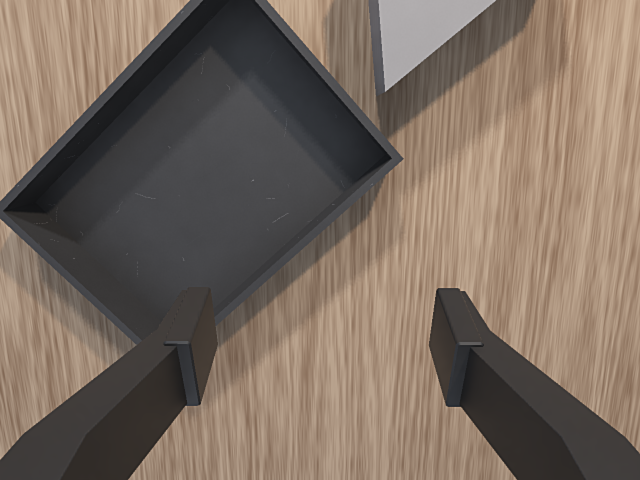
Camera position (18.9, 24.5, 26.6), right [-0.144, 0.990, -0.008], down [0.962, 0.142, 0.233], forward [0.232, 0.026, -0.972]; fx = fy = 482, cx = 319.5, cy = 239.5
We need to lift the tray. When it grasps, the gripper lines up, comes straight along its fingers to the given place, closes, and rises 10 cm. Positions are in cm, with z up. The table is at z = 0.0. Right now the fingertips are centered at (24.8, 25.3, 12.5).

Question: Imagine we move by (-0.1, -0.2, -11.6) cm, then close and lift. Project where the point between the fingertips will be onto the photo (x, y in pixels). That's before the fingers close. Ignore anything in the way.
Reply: (319, 233)

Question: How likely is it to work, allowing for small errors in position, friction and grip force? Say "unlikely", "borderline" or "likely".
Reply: likely
